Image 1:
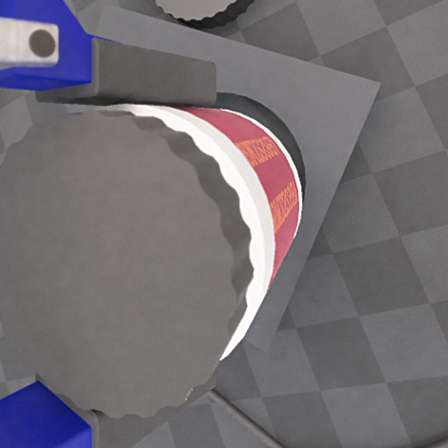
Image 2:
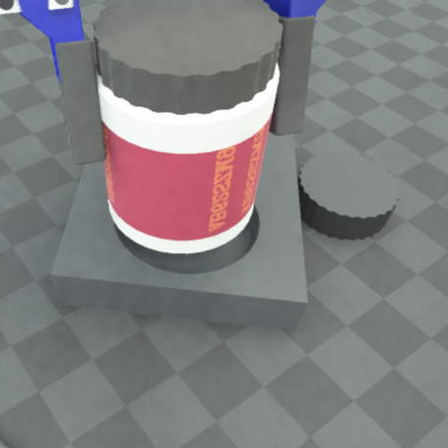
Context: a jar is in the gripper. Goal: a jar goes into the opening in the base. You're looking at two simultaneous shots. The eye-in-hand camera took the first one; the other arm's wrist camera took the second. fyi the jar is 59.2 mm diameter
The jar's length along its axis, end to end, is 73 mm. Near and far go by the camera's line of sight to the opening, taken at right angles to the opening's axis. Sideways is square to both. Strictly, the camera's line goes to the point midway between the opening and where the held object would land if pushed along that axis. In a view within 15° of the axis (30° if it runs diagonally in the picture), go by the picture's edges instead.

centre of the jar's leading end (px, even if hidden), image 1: [213, 194]
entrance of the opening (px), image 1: [216, 177]
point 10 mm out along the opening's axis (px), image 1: [207, 179]
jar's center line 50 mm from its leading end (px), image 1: [145, 230]
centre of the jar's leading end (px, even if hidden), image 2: [180, 201]
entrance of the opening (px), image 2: [186, 216]
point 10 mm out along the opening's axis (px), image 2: [188, 199]
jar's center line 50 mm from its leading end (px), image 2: [184, 94]
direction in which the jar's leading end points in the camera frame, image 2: [0.03, 0.60, 0.80]
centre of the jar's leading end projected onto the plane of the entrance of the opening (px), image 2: [178, 223]
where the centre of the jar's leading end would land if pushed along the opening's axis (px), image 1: [223, 189]

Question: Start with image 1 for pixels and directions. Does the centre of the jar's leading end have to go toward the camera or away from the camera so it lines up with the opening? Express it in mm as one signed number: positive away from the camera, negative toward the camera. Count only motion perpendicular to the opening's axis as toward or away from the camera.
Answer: 1.1

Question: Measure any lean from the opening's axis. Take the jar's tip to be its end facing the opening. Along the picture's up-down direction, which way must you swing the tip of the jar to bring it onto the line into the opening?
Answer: Downward

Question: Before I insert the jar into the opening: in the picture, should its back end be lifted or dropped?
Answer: Lifted

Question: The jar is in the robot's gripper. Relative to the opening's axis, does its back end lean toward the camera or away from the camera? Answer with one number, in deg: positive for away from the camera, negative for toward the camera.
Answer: 1

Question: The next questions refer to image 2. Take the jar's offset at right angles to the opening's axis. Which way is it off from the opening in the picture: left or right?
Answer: Left
